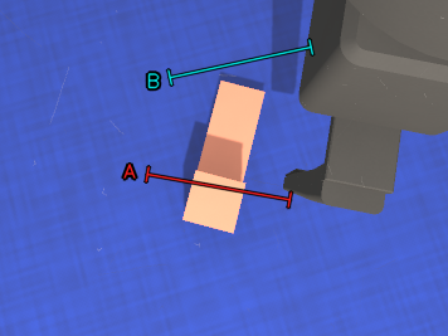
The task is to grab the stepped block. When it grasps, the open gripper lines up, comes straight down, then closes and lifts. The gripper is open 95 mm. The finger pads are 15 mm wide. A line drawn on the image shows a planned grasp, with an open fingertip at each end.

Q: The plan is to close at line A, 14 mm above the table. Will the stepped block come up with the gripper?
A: Yes
